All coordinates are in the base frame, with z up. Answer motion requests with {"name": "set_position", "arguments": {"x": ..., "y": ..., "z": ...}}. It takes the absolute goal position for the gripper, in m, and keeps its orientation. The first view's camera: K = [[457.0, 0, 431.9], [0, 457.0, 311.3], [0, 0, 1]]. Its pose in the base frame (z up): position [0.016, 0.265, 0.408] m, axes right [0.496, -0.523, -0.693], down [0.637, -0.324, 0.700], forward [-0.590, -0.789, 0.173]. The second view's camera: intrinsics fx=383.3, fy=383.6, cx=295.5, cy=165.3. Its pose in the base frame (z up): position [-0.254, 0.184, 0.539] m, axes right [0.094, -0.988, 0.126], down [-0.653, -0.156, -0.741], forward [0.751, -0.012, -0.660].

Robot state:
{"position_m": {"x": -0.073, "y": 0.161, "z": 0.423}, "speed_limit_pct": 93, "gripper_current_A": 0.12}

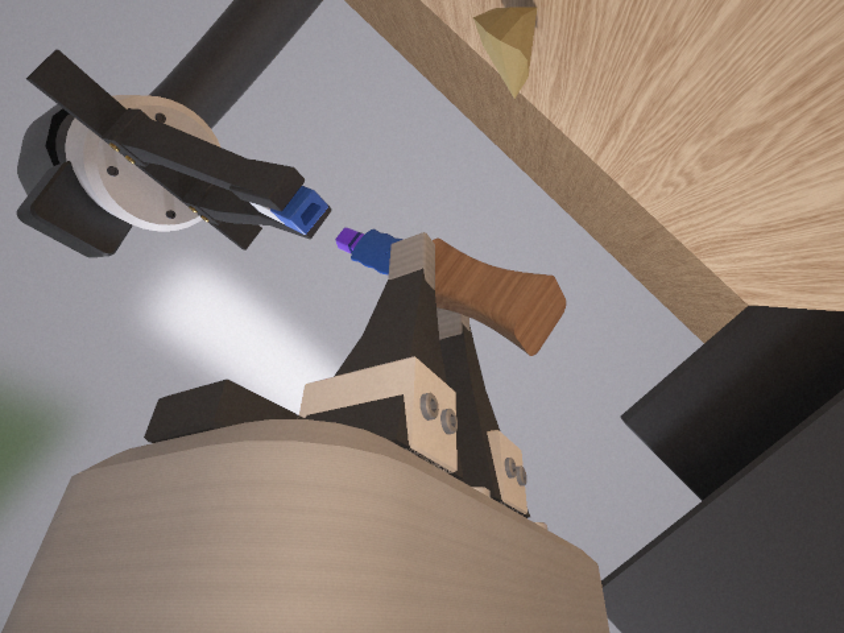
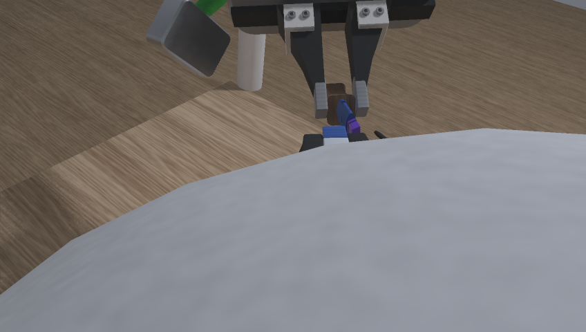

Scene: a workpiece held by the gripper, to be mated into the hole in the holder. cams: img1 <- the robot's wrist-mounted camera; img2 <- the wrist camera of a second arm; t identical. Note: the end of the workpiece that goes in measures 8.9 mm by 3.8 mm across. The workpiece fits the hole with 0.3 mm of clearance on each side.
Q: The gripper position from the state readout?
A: {"x": -0.073, "y": 0.161, "z": 0.423}
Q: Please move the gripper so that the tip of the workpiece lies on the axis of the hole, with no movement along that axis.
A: {"name": "set_position", "arguments": {"x": -0.073, "y": 0.171, "z": 0.422}}
